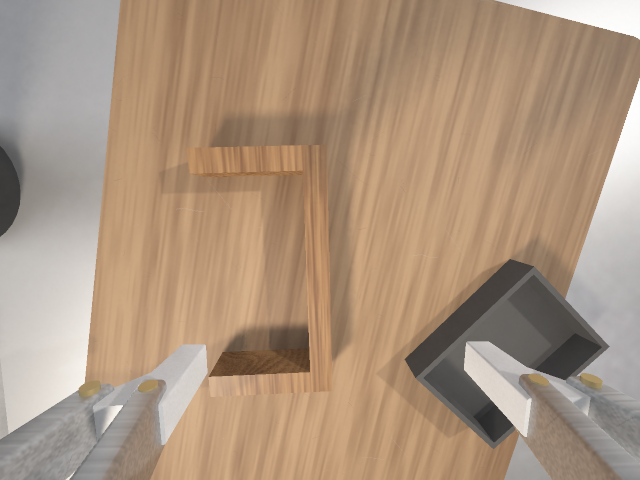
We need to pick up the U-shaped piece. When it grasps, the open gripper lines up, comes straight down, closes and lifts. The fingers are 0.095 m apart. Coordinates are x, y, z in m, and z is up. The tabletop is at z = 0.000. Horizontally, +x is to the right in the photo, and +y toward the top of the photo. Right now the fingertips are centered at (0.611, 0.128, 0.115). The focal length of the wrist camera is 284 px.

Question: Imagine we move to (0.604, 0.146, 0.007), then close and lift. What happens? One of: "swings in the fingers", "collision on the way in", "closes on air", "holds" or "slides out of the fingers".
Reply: holds
